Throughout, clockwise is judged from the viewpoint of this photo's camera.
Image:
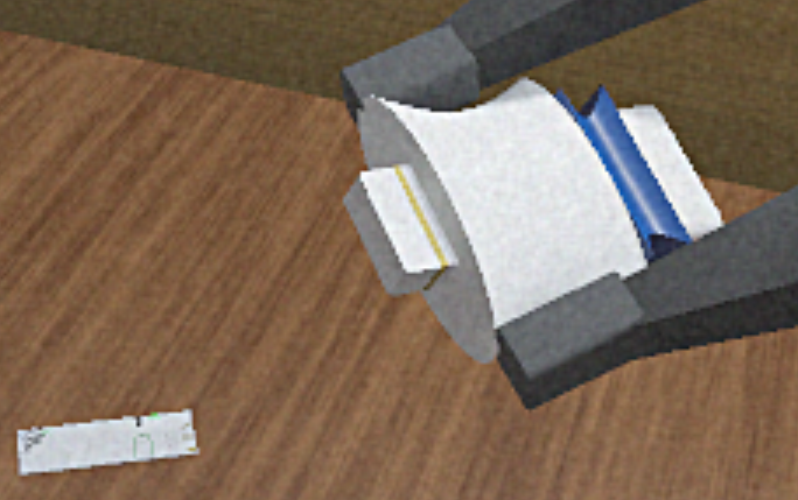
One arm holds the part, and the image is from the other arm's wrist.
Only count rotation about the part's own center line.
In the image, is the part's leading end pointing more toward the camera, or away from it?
Toward
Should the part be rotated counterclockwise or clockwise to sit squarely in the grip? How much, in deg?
Counterclockwise, 8.2°
